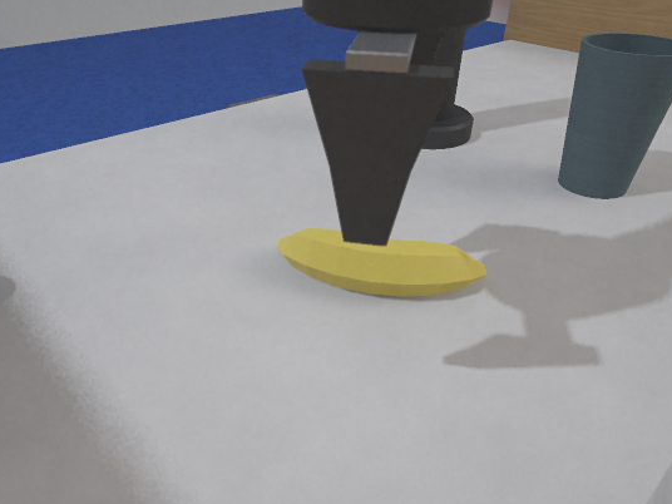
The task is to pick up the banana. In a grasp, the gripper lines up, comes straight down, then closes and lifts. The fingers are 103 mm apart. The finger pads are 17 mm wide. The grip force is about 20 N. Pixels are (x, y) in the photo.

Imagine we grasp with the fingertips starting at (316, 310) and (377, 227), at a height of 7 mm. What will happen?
It's held firmly, and lifts cleanly.
